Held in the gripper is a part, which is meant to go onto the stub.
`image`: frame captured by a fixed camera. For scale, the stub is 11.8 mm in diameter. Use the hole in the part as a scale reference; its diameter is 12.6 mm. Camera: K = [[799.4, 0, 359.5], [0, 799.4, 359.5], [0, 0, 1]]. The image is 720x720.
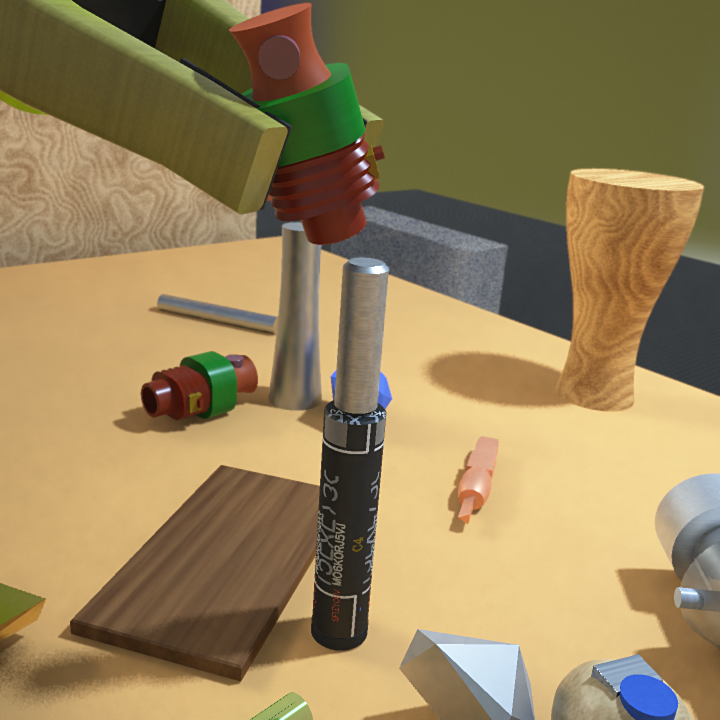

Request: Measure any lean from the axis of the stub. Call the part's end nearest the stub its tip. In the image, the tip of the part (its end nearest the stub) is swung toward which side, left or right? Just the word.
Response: right

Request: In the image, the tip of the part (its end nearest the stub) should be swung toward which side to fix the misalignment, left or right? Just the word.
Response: left

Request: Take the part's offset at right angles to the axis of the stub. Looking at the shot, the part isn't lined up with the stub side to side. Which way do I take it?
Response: Right

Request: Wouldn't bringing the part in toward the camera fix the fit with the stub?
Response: Yes

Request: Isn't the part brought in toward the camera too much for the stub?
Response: No

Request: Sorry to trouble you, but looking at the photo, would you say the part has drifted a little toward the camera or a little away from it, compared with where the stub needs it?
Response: away

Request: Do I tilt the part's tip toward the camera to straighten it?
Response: Yes.
